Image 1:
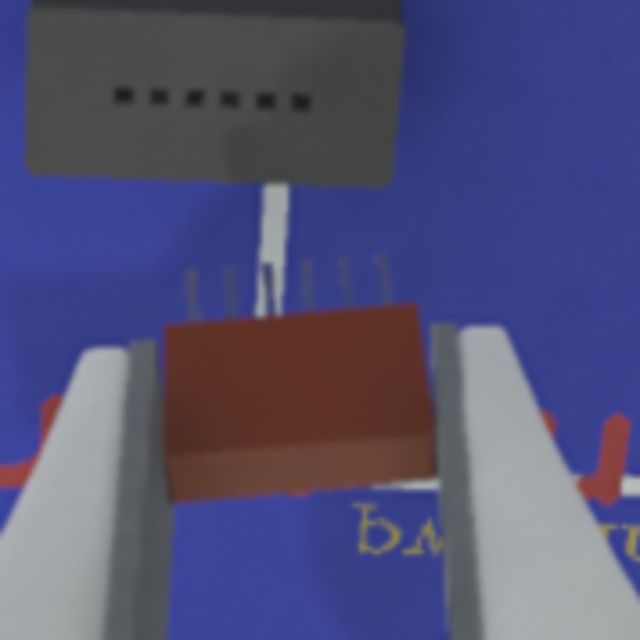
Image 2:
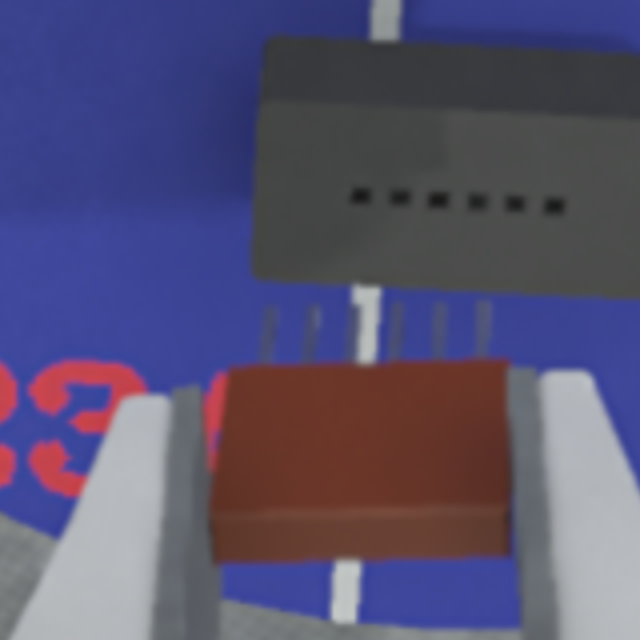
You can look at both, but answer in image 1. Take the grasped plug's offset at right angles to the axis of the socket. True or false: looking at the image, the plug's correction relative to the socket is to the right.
False
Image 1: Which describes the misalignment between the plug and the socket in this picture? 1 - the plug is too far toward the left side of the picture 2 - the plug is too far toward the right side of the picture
2
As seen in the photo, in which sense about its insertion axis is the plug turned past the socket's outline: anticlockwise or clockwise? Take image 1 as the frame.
anticlockwise
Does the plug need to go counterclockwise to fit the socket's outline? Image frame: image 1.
No
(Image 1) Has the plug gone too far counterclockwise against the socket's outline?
Yes
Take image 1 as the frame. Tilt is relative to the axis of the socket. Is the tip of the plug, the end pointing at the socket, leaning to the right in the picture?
No
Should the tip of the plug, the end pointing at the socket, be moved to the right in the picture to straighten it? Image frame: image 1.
Yes
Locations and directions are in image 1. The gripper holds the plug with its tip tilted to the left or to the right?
The tip is tilted to the left.
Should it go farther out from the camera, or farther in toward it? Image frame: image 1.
Farther in toward the camera, 2.9 mm.
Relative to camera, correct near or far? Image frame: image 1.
Near
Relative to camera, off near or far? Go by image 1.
Far
